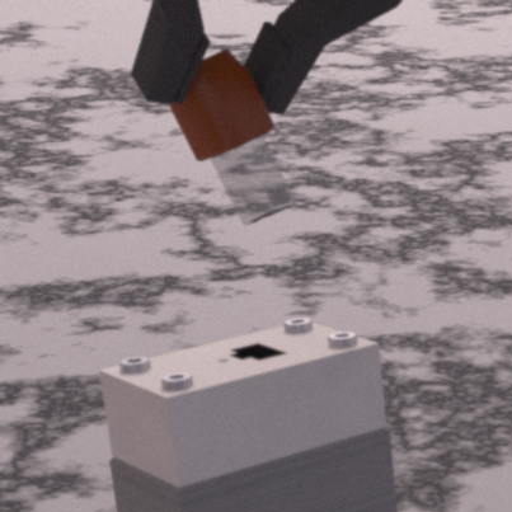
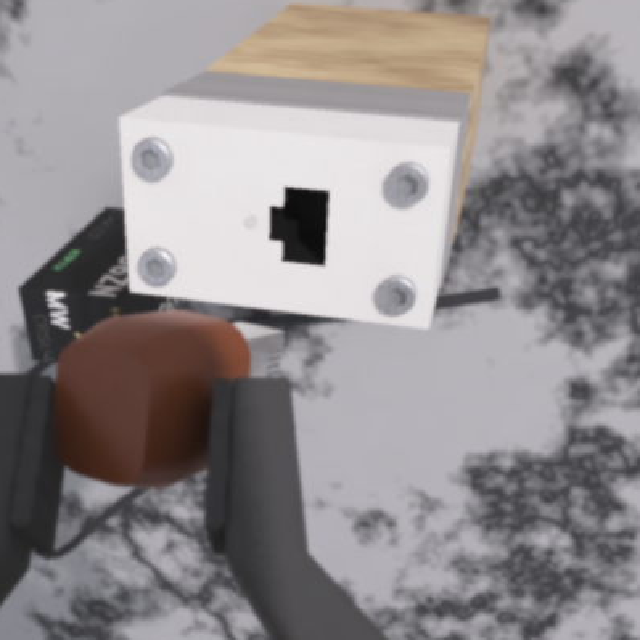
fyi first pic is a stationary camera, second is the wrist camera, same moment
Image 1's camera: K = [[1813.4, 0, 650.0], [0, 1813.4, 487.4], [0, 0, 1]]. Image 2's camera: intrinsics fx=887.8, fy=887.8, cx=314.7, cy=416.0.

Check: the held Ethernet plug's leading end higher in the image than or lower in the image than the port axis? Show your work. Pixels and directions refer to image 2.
Tip at (258, 369), port at (305, 227)
Gap along the axis ≈ 31.1 mm
Pushed straight in, it lands at (307, 286)
Its miss has a component of 59.1 px down in the image
Scale that way ≈ 6.04 px/mm
Offset = 59.1 / 6.04 = 9.8 mm
Answer: lower
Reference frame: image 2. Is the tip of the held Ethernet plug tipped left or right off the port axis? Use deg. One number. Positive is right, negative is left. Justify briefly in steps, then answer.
Tip at (258, 369)
30 mm back along its center line: (117, 409)
If it were straight, that would be at (182, 496)
The difference has a component of 65.2 px left
At about 9.3 px/mm, that's 65.2 / 9.3 = 7.0 mm
Its back end leans asin(7.0 / 30) = 13° that way, so its tip points right
Answer: 13
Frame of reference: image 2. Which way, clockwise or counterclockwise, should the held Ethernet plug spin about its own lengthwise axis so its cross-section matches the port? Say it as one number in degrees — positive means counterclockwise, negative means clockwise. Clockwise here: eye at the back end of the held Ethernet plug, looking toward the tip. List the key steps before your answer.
Across its tip, its midline runs from (252, 411) to (263, 326)
Matched to the port, that would run from (252, 411) to (263, 326)
So it's rolled about 0°
Answer: 0
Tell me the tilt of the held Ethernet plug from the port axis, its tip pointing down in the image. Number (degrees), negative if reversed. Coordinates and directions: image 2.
16
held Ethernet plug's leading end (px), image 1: (270, 213)
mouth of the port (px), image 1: (258, 351)
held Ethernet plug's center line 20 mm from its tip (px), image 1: (225, 122)
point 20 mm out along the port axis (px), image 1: (248, 260)
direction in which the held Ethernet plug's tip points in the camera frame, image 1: [0.39, 0.87, 0.30]
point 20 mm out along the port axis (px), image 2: (273, 270)
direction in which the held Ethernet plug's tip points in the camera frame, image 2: [0.42, -0.18, 0.89]
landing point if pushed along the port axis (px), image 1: (286, 359)
